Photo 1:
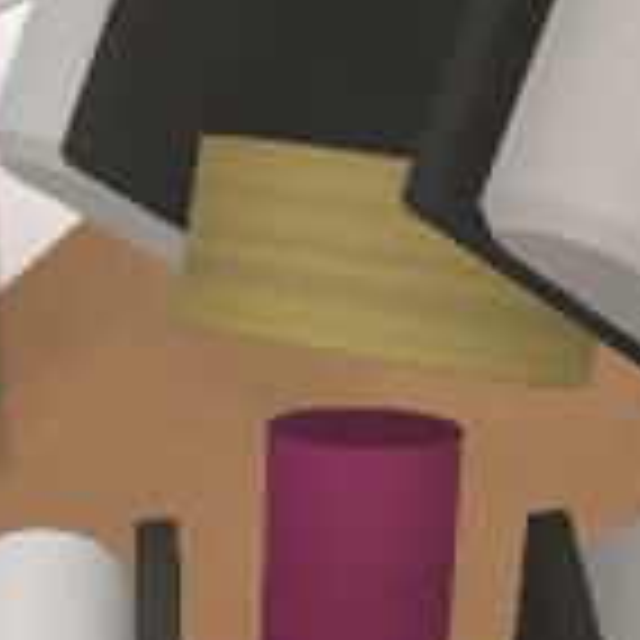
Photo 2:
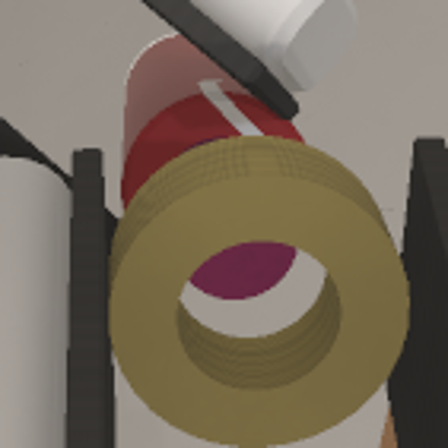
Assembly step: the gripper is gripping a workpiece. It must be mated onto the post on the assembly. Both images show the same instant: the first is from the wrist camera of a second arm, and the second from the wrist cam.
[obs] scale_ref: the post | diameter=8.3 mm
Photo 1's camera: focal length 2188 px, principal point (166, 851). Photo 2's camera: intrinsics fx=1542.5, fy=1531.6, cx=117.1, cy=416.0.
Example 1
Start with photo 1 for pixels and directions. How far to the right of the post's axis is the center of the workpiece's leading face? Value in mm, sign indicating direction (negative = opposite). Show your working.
Leading end at (379, 355), post at (364, 427)
Gap along the axis ≈ 2.7 mm
Pushed straight on, it lands at (376, 419)
Its miss has a component of 11.3 px to the right
Scale that way ≈ 23.48 px/mm
Offset = 11.3 / 23.48 = 0.5 mm
Answer: 0.5

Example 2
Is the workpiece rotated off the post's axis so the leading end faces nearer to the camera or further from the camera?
nearer

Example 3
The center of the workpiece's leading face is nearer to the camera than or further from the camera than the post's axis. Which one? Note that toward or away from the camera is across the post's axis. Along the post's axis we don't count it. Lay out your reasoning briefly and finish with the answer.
Leading end at (379, 355), post at (364, 427)
Gap along the axis ≈ 2.7 mm
Pushed straight on, it lands at (376, 419)
Its miss has a component of 7.7 px further from the camera
Scale that way ≈ 4.93 px/mm
Offset = 7.7 / 4.93 = 1.6 mm
Answer: further
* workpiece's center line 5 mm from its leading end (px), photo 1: (401, 235)
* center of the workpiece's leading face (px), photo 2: (249, 268)
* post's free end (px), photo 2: (235, 238)
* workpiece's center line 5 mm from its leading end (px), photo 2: (255, 299)
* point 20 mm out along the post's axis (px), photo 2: (259, 308)
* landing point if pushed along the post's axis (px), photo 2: (246, 260)

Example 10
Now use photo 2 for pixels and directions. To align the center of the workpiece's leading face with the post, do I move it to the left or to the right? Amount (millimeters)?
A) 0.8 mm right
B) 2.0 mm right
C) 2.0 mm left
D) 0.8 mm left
D

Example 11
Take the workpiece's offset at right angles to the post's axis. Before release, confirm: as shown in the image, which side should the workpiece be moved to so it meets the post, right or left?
Left
